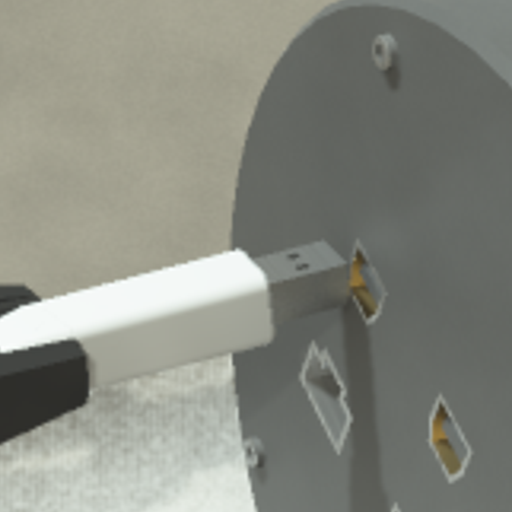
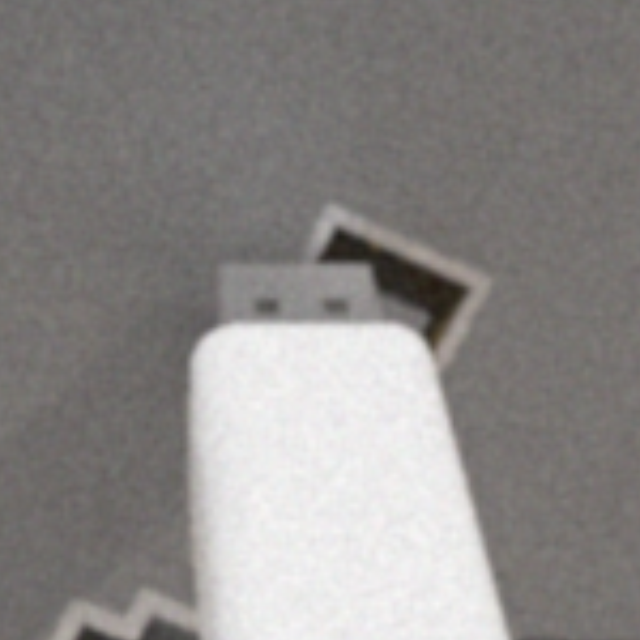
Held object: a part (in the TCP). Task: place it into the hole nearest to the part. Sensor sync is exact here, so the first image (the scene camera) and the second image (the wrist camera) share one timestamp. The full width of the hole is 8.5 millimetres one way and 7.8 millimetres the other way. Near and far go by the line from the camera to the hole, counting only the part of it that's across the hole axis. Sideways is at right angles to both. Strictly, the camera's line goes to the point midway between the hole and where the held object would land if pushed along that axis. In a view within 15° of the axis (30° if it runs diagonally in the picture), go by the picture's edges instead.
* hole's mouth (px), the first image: x=365, y=286
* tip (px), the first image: x=338, y=274
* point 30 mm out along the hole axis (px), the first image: x=163, y=327
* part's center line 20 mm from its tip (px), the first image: x=203, y=309
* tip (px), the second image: x=291, y=325
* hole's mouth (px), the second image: x=370, y=317
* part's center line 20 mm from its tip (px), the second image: x=320, y=497
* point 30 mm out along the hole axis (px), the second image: x=463, y=537
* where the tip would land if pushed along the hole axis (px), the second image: x=287, y=315
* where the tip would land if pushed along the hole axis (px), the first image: x=350, y=271
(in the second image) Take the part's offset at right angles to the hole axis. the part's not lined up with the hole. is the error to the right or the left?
to the left
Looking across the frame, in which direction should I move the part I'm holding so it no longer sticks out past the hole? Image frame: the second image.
To the right.
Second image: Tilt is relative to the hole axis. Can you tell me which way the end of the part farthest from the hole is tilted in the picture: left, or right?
Left
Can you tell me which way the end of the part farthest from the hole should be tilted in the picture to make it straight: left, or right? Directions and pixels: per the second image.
Right
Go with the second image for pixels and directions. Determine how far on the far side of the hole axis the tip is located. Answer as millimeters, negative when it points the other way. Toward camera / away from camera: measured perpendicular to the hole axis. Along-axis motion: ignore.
-1.9
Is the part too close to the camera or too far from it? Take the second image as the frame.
Too close
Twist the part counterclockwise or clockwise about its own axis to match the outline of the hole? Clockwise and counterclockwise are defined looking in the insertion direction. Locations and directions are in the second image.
clockwise
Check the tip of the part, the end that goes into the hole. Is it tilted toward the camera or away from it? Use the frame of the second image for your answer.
Toward the camera
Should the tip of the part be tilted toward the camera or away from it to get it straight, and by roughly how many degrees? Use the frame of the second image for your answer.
Away from the camera, 4°
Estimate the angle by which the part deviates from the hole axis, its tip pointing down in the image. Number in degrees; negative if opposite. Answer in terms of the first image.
-3
